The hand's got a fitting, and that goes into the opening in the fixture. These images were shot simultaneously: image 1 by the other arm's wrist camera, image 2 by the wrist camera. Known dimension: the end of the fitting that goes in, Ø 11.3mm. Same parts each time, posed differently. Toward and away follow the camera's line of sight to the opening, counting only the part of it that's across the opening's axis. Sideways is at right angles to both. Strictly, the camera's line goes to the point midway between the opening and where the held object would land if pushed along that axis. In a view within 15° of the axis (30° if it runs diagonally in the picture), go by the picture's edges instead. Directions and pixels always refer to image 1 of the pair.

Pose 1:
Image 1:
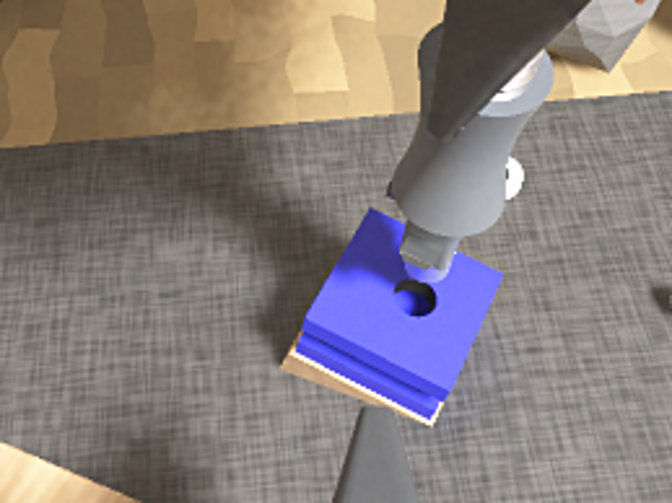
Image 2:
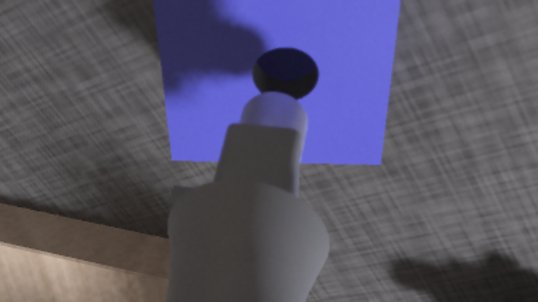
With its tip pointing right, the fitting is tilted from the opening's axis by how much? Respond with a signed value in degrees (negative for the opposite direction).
+6

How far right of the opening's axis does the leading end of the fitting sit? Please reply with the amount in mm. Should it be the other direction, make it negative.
-1.1

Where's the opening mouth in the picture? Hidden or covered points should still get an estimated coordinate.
(415, 297)

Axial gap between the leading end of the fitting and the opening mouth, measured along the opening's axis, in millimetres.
12.4 mm

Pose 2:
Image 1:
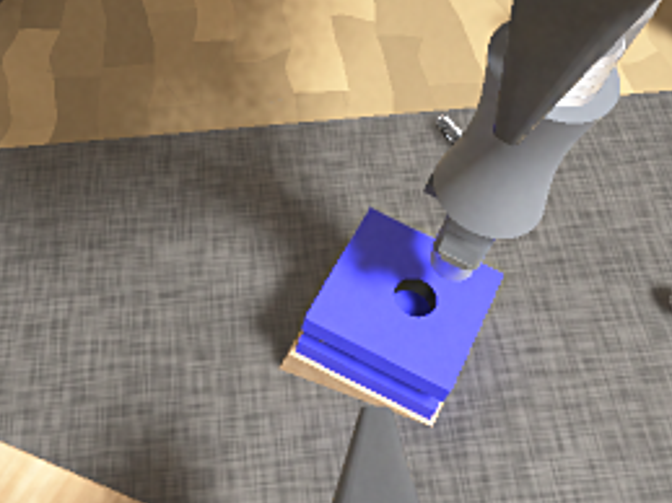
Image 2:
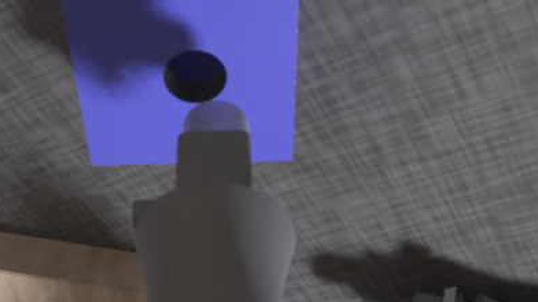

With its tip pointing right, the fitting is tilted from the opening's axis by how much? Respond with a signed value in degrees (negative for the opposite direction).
0

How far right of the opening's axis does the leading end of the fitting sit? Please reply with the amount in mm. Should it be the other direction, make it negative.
+4.0

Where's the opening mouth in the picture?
(415, 297)

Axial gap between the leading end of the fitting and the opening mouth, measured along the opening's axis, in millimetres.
16.1 mm

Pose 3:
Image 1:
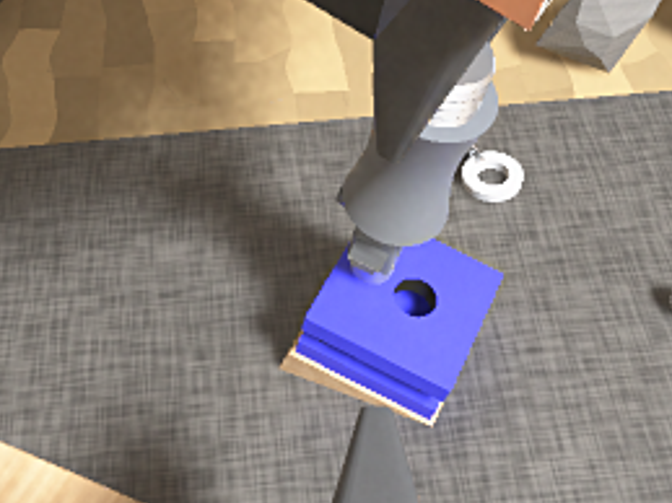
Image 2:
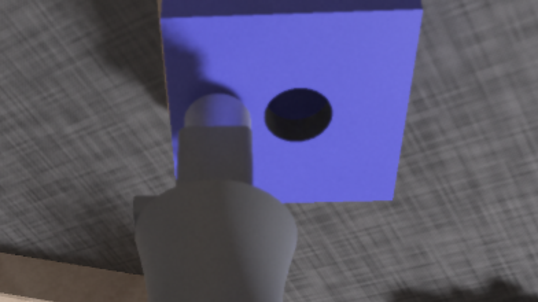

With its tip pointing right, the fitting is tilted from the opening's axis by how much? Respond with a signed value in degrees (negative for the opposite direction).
0

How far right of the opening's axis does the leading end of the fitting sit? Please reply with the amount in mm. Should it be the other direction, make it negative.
-13.6

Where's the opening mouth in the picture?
(415, 297)

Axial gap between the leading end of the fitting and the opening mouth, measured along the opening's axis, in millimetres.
1.6 mm

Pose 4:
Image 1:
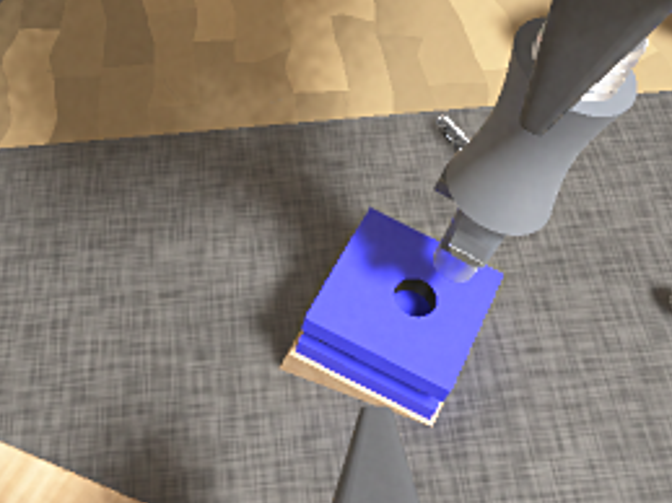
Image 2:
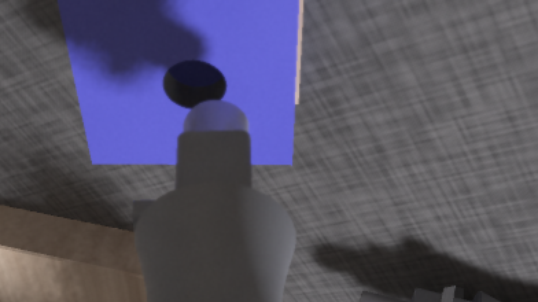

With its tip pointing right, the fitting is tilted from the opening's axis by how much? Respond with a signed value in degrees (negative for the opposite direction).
-3

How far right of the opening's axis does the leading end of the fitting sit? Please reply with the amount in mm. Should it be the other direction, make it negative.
+4.7

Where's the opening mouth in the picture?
(415, 297)

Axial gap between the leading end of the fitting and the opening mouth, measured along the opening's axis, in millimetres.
13.9 mm

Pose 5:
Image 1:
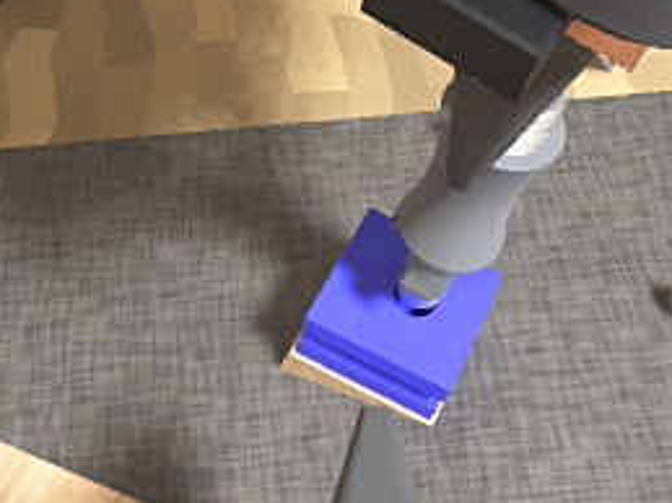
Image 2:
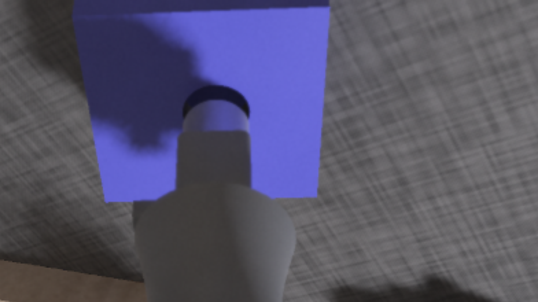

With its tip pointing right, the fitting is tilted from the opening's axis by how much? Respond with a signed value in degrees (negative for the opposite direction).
0

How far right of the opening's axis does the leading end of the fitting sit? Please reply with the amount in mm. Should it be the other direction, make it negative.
0.0

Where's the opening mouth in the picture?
(415, 297)

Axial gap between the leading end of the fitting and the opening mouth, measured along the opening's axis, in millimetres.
3.3 mm
